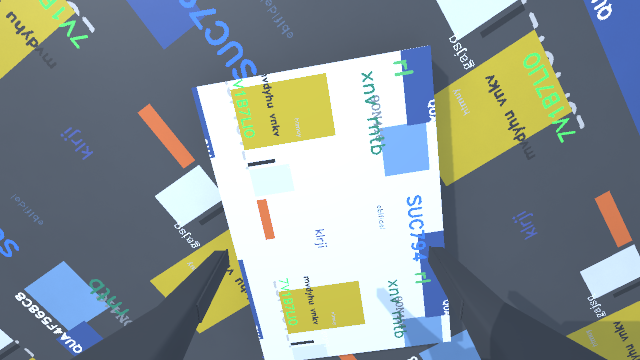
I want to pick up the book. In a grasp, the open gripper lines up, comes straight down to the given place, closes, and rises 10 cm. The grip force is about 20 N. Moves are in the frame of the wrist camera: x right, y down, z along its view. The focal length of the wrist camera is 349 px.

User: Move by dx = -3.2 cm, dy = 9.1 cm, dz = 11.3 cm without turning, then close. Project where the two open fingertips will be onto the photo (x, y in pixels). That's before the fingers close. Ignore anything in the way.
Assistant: [225, 354] and [329, 353]

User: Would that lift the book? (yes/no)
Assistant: no

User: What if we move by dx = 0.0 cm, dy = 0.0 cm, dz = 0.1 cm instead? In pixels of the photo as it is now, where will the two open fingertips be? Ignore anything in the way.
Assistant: [229, 256] and [427, 253]

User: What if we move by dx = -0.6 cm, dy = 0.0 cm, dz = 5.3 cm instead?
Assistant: [245, 233] and [384, 231]

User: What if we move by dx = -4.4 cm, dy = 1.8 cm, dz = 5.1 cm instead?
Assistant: [168, 270] and [309, 267]

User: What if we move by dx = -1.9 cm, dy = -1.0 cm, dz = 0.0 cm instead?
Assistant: [175, 228] and [374, 224]
